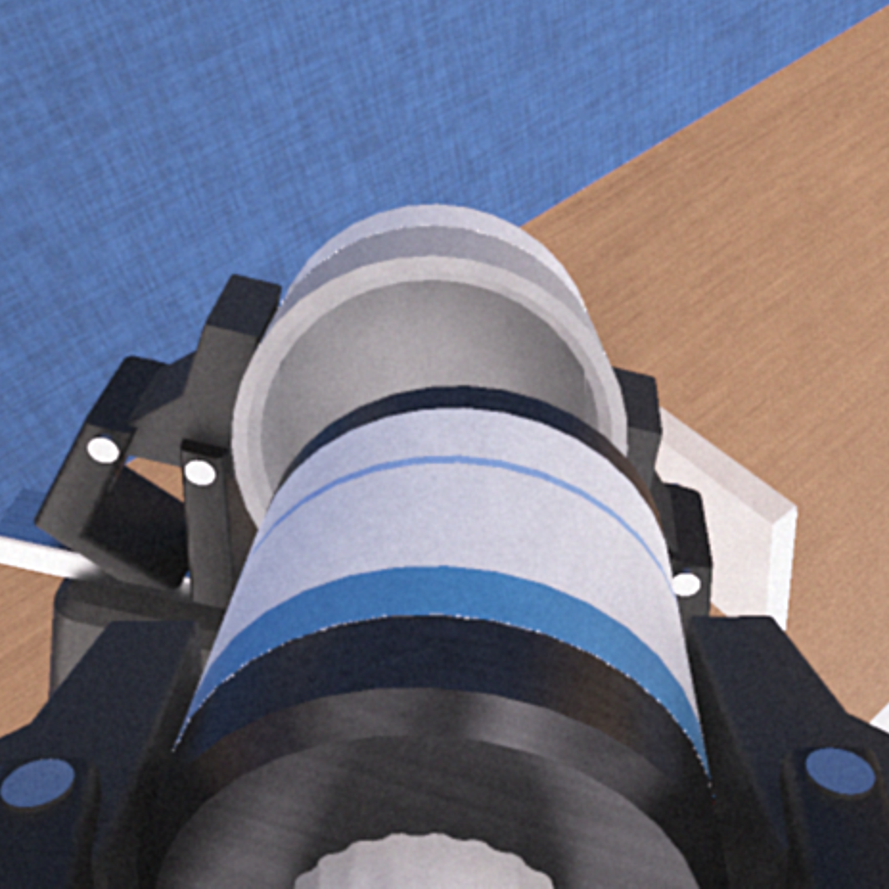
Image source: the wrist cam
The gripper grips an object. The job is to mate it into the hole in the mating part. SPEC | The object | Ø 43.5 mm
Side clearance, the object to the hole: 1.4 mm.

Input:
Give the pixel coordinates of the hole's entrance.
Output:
(431, 447)
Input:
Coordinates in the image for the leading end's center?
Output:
(464, 550)
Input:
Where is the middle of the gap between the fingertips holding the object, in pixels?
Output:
(445, 691)
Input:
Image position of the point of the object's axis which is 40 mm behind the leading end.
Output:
(435, 873)
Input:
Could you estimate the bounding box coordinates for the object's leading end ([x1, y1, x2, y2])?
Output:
[287, 393, 644, 688]
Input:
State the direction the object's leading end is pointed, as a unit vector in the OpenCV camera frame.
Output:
[0.03, -0.41, 0.91]
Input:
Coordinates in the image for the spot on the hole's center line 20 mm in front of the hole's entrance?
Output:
(428, 517)
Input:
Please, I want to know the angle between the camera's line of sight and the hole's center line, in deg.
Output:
24°
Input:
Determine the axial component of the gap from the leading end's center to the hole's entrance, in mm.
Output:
28 mm
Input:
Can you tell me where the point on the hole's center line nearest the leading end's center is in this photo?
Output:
(427, 552)
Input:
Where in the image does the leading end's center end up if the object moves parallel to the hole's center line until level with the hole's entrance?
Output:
(461, 447)
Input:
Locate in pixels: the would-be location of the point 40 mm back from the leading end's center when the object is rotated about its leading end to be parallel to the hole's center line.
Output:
(472, 819)
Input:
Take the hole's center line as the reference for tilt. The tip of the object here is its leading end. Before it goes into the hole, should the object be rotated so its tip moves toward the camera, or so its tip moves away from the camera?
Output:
It should be rotated so its tip moves away from the camera.
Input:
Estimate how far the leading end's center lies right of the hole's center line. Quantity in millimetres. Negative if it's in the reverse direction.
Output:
4
